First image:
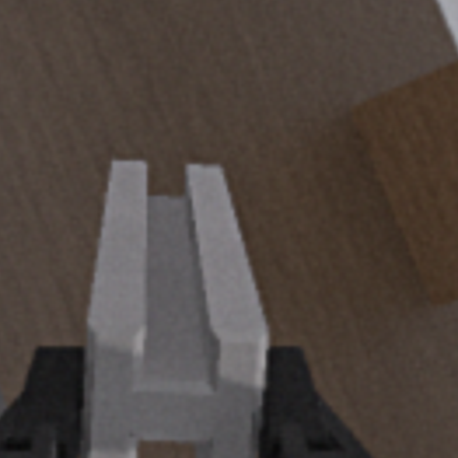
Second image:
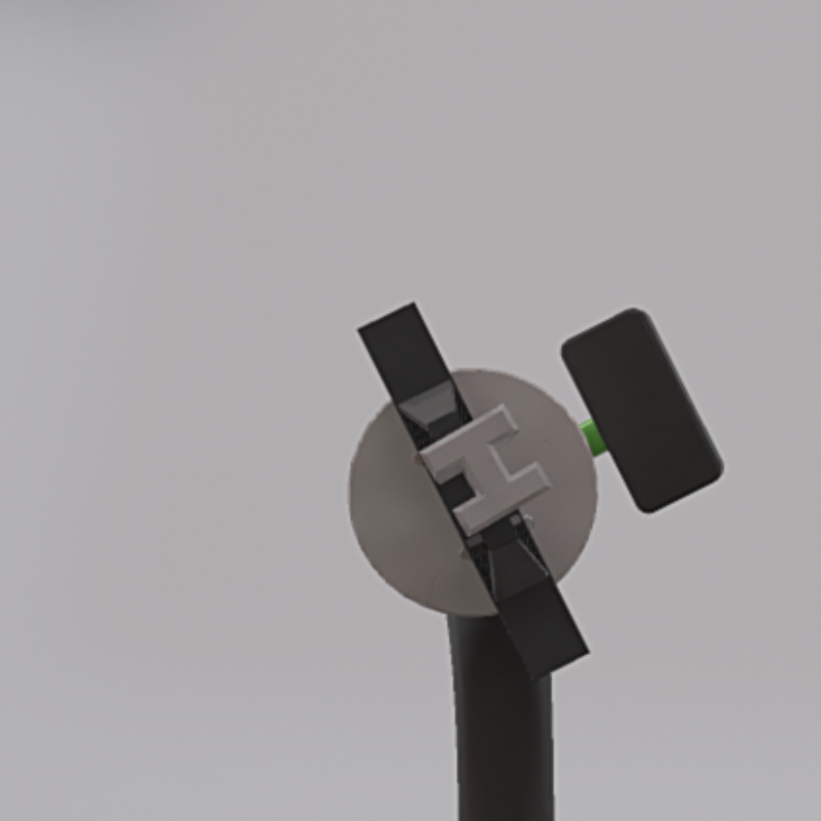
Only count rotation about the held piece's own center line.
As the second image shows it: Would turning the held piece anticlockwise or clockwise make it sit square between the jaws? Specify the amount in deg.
3.7 deg clockwise
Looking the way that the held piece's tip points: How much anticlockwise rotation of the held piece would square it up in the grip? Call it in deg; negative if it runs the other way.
3.7
